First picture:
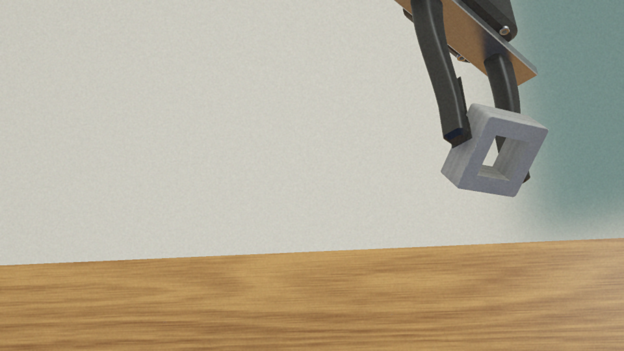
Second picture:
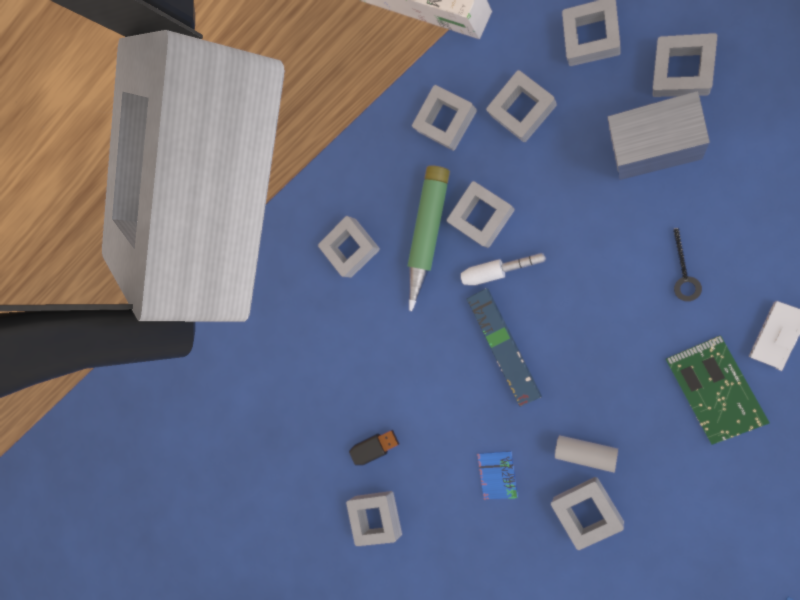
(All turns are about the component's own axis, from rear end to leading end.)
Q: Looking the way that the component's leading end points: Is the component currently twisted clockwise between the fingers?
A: Yes
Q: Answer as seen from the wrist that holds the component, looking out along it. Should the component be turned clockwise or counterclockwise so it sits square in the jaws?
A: Counterclockwise
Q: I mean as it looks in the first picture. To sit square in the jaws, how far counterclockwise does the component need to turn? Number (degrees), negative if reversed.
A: -18
